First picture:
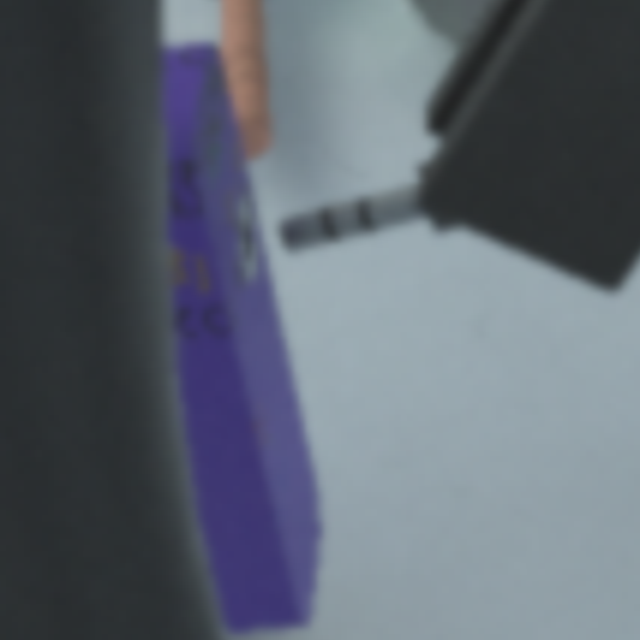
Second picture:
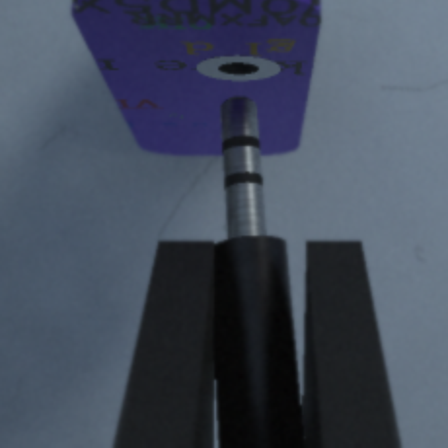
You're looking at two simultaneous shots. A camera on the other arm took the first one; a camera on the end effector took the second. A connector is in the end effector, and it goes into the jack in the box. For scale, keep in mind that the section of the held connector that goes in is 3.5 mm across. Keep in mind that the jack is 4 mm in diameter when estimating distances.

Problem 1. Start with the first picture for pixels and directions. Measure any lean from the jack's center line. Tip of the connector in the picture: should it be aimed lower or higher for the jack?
higher

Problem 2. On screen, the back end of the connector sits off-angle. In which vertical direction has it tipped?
Up
